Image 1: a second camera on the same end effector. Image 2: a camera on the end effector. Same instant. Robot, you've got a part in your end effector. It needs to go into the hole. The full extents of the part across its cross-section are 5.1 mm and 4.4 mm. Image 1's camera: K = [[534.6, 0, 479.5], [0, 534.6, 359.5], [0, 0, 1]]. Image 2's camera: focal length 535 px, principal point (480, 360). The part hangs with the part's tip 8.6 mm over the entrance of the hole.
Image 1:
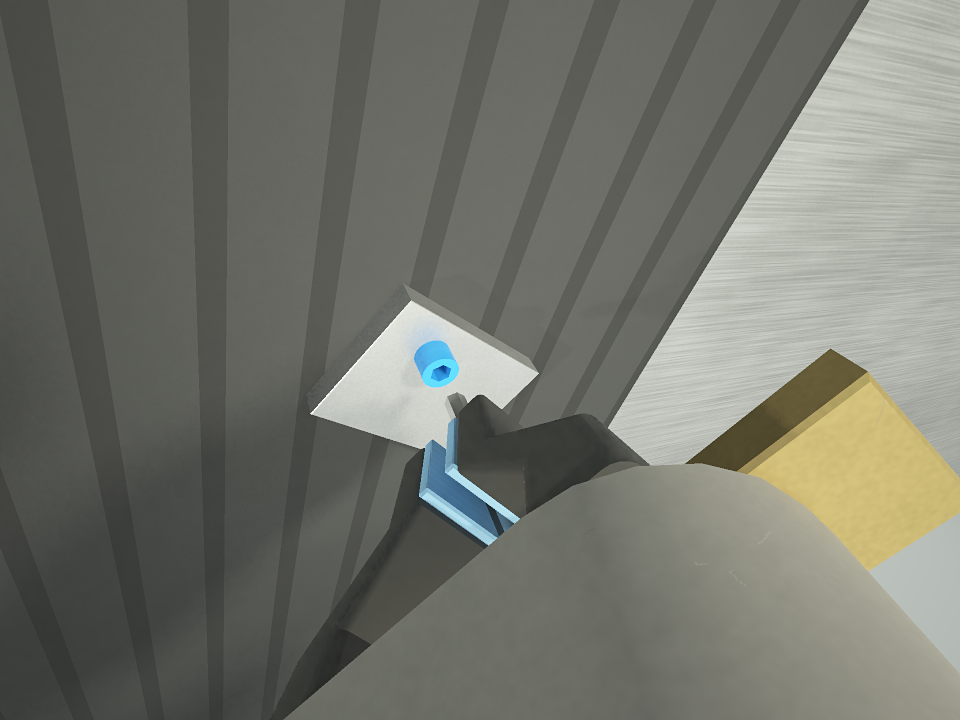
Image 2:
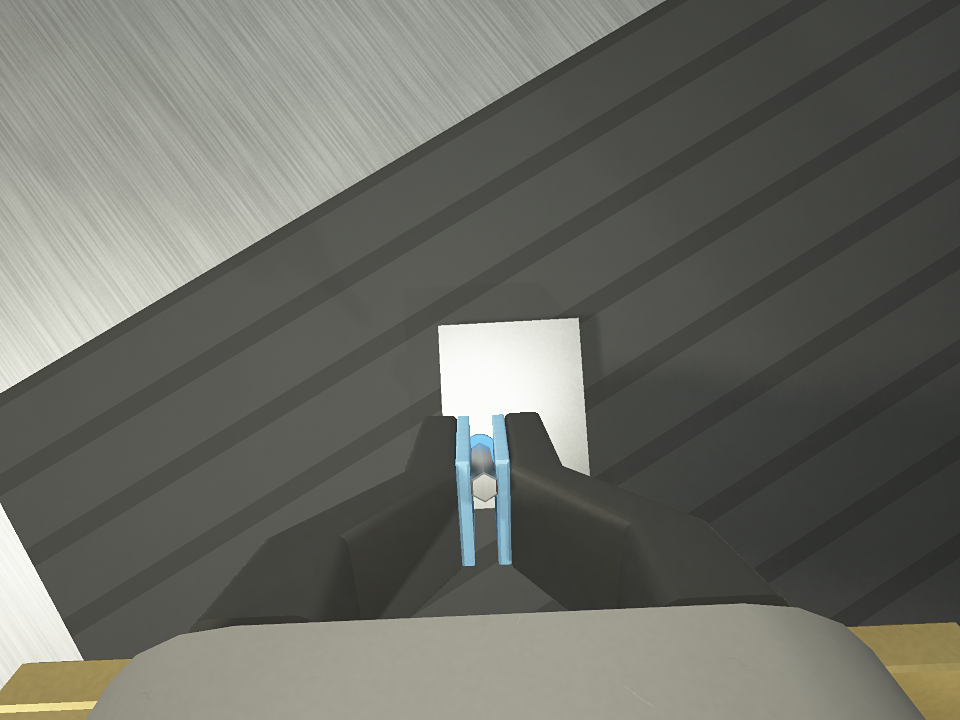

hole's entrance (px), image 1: (440, 373)
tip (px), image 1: (454, 399)
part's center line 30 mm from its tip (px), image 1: (499, 503)
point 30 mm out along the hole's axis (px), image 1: (486, 468)
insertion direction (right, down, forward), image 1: [-0.37, -0.65, 0.67]
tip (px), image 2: (480, 453)
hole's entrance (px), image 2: (480, 452)
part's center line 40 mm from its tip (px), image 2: (484, 483)
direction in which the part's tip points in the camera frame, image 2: [-0.01, 0.04, 1.00]
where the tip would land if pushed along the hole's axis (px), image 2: (480, 450)
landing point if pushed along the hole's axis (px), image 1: (442, 374)

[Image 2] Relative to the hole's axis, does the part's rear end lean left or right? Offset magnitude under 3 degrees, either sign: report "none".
none

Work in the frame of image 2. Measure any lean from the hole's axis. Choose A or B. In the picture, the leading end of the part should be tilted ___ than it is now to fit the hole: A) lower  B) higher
A

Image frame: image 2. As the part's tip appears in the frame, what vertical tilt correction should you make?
Tip tilted down

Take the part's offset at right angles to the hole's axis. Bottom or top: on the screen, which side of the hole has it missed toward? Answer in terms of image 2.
top

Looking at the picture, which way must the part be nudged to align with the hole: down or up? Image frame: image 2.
Down

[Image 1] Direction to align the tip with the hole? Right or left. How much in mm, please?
left, 0.2 mm

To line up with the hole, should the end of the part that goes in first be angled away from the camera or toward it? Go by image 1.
toward

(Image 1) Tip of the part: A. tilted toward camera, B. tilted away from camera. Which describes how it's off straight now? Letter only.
B
